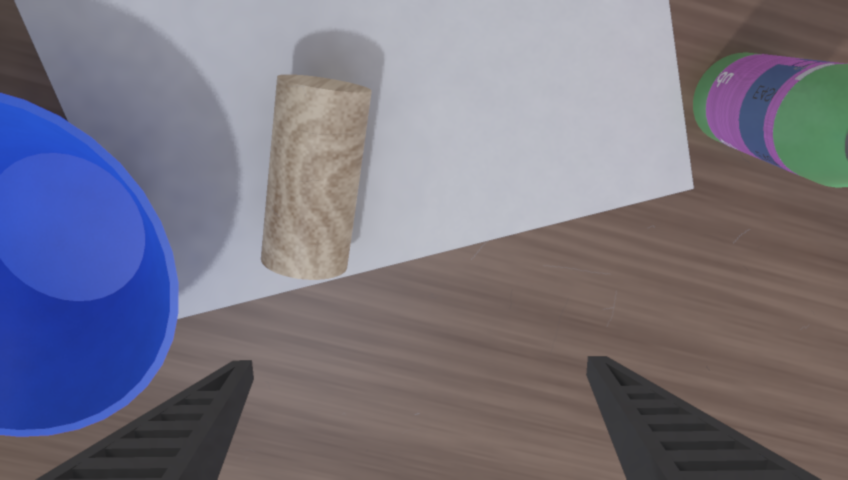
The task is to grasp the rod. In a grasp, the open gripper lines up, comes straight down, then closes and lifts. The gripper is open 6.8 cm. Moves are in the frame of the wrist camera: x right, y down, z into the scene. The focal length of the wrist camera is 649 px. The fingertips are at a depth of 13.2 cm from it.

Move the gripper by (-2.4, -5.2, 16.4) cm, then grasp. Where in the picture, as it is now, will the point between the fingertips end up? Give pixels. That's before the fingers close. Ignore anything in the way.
(370, 183)

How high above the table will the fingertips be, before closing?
2.6 cm

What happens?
A finger hits the rod on the way in.

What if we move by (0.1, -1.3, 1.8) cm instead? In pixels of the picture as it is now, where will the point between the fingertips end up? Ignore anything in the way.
(425, 297)

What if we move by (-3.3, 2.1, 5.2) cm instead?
(304, 404)

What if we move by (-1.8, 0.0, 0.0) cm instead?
(330, 366)

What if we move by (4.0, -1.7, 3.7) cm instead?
(574, 275)

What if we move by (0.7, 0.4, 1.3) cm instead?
(451, 375)

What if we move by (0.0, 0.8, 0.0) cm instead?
(420, 407)
